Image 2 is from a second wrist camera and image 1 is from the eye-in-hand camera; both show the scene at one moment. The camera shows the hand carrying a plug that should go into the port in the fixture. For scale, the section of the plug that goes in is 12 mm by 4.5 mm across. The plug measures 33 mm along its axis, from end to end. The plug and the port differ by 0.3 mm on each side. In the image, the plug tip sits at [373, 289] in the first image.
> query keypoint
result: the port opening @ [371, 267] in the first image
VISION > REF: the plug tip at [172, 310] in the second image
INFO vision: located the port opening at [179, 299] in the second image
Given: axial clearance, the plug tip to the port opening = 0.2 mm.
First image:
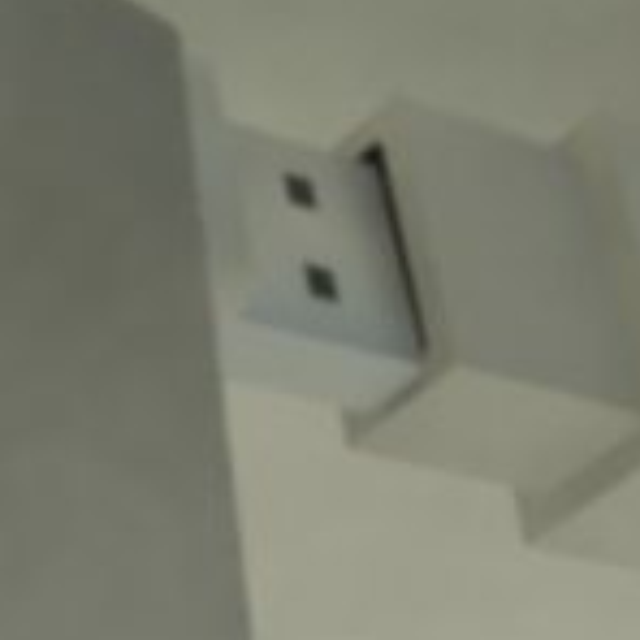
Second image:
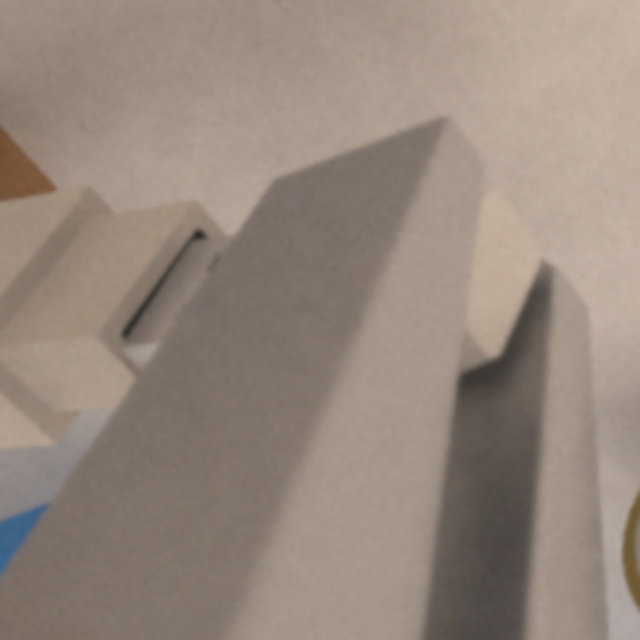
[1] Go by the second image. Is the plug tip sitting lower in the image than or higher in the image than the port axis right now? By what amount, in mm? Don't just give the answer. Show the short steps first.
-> Leading end at [172, 310], port at [179, 299]
Gap along the axis ≈ 0.2 mm
Pushed straight in, it lands at [171, 310]
Its miss has a component of 10.2 px down in the image
Scale that way ≈ 11.98 px/mm
Offset = 10.2 / 11.98 = 0.9 mm
Final answer: 0.9 mm lower
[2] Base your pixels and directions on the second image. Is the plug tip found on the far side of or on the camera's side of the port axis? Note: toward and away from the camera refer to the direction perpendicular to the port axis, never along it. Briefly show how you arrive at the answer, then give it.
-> The second image: leading end at [172, 310], port at [179, 299]
The first image: leading end at [373, 289], port at [371, 267]
Let g be the gap along the axis, d the offset away from the second image's camera, and s the offset downward in the second image
s ≈ 0.8 mm
In the second image it looks -0.6 mm out along the axis: 0.67 g + 0.74 d = -0.6
In the first image it looks 1.0 mm across the axis (down is positive): -1.0 d = 1.0
Solving: g = 0.2 mm, d = -1.0 mm
Final answer: camera's side
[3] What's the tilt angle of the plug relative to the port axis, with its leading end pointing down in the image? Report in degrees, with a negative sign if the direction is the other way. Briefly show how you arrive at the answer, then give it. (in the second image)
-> Leading end at [172, 310]
30 mm back along its center line: [461, 275]
If it were straight, that would be at [461, 275]
The difference has a component of 0.0 px down in the image
At about 13.57 px/mm, that's 0.0 / 13.57 = 0.0 mm
Its back end leans asin(0.0 / 30) = 0° that way
Final answer: 0
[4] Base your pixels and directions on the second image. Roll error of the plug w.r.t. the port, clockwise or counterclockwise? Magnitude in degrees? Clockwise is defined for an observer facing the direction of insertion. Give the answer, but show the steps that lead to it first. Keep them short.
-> Across its leading end, its midline runs from [155, 292] to [189, 327]
Matched to the port, that would run from [155, 291] to [189, 328]
So it's rolled about 2° counterclockwise
Final answer: 2° counterclockwise
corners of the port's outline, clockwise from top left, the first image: [318, 189], [381, 135], [429, 352], [361, 405]
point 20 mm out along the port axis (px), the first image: [26, 167]
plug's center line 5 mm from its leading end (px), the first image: [293, 266]
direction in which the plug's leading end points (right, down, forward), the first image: [0.75, 0.26, 0.60]
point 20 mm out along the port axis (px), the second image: [363, 276]
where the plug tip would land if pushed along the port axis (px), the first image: [376, 289]
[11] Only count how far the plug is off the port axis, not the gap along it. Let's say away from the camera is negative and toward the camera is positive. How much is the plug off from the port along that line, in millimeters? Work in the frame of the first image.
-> +0.8 mm
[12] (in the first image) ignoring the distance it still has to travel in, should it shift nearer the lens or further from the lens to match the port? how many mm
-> further from the lens, 0.8 mm
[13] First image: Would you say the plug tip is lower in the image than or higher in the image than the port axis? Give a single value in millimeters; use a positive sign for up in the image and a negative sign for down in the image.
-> -1.0
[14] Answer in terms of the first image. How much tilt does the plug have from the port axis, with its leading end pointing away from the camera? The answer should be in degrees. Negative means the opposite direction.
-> 0
